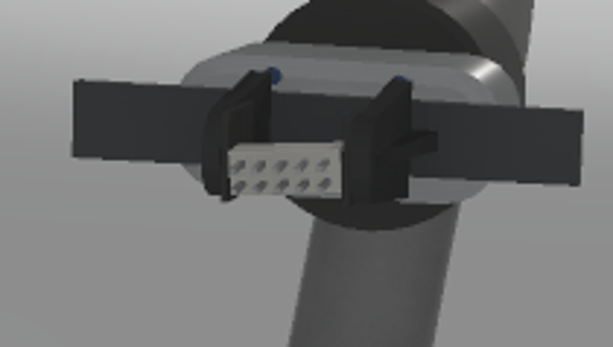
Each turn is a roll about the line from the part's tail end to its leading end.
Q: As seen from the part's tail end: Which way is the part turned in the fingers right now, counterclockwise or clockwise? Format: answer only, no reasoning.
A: Clockwise
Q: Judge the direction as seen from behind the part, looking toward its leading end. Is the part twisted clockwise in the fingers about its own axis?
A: Yes
